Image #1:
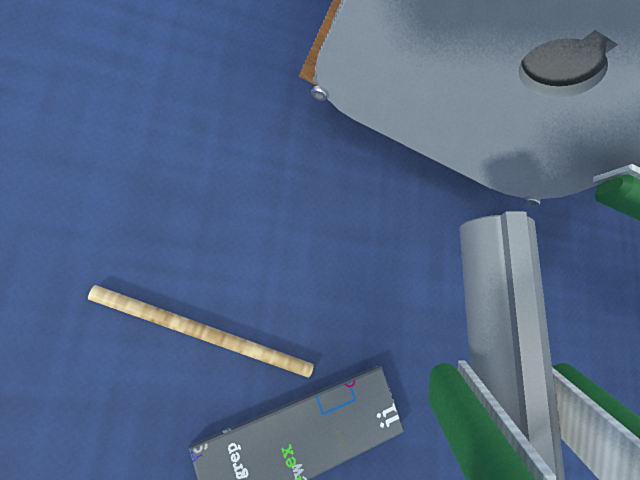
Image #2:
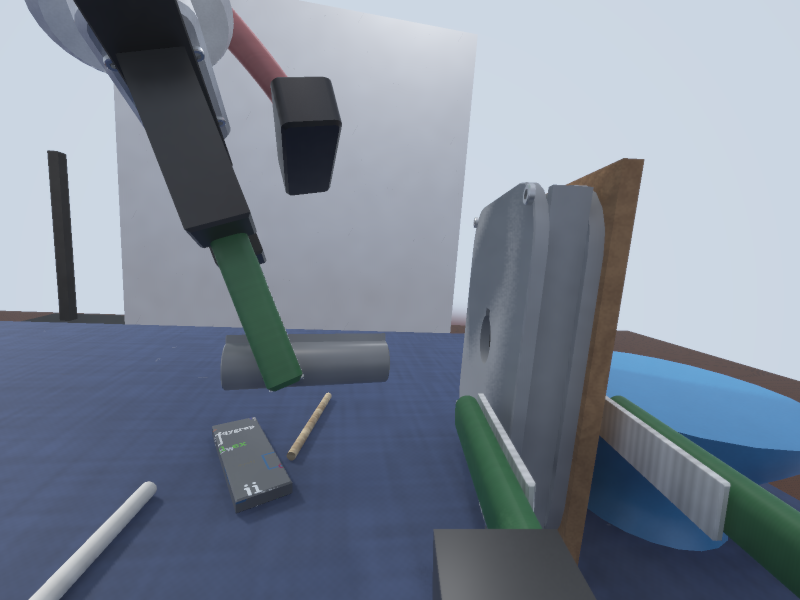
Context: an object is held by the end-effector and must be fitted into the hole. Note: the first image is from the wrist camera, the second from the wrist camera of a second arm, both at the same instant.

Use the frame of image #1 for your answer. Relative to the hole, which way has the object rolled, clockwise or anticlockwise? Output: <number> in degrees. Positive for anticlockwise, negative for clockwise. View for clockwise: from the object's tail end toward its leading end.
18
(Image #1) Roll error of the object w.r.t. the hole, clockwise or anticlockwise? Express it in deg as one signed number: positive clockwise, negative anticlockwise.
-18
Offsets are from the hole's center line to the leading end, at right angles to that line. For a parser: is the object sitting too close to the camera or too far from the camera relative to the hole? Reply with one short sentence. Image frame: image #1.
It is too far from the camera.
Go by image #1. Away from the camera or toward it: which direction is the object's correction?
Toward the camera.
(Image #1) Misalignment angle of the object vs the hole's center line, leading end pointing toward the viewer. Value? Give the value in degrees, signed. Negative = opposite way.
12
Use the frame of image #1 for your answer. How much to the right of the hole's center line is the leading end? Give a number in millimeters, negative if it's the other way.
-7
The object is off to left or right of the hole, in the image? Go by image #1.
Left
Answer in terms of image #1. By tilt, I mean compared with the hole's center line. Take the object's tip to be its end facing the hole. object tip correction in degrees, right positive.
15
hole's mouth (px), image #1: x=561, y=70
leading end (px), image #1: x=495, y=224
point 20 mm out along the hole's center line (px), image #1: x=548, y=142
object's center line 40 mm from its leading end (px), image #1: x=514, y=412
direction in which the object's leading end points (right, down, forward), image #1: [0.00, -0.97, 0.23]
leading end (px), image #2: x=385, y=360
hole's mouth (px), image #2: x=484, y=339
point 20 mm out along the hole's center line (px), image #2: x=431, y=334
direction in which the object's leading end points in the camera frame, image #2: [0.96, 0.02, 0.28]
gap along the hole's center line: 37 mm
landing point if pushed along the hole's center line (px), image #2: x=481, y=369
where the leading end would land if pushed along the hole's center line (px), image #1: x=522, y=96
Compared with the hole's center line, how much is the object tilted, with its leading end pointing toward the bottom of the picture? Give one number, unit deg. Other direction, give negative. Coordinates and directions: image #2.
-6
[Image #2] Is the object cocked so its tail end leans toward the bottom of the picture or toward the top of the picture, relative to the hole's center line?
down
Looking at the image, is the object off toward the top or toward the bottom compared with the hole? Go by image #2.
It's off toward the bottom of the image.
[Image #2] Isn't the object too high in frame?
No
